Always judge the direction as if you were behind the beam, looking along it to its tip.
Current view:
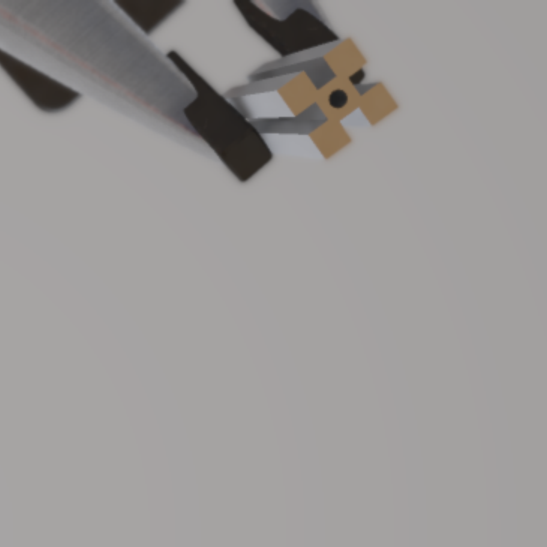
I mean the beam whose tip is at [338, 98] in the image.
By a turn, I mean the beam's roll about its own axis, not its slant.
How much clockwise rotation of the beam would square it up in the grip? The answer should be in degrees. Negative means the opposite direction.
5
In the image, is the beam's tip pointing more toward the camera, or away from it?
Toward
